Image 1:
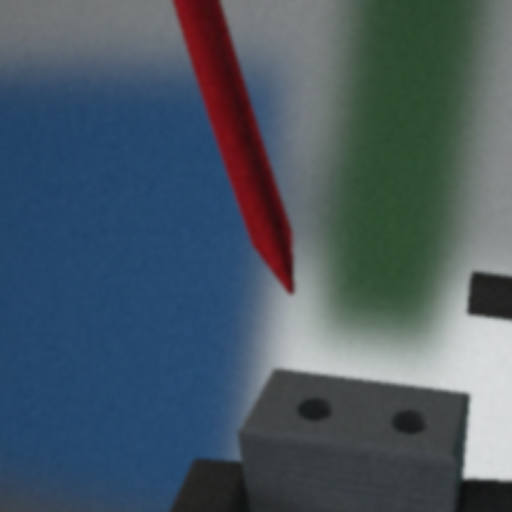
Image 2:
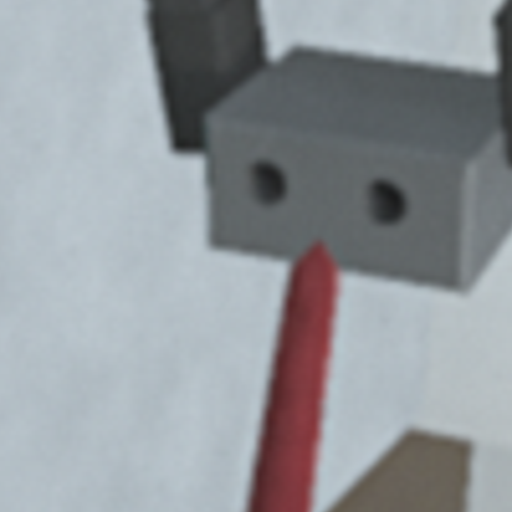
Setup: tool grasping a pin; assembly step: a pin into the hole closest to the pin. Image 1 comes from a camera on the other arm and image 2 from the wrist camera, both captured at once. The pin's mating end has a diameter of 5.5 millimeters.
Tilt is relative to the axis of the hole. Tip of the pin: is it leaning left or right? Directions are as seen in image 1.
Right.
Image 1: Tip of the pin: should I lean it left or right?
Left.
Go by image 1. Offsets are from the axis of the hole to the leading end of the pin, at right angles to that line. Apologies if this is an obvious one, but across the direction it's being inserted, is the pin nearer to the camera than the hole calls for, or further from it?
nearer
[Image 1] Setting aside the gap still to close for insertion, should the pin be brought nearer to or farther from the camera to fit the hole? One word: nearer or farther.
farther
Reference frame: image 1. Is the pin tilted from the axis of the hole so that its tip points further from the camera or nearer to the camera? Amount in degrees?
7 deg nearer
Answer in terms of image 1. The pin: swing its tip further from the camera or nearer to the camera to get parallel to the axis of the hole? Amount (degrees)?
7 deg further
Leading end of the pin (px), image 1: (292, 294)
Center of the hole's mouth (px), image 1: (315, 409)
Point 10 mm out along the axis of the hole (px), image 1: (312, 354)
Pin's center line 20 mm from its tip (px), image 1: (243, 152)
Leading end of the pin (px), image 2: (319, 242)
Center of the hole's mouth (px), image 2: (383, 203)
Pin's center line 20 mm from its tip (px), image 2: (304, 338)
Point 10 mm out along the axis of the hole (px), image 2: (353, 237)
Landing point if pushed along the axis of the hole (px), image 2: (391, 163)
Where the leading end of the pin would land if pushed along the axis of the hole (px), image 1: (300, 428)
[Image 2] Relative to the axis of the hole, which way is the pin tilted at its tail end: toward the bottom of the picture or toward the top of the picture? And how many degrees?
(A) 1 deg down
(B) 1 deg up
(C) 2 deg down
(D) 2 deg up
C
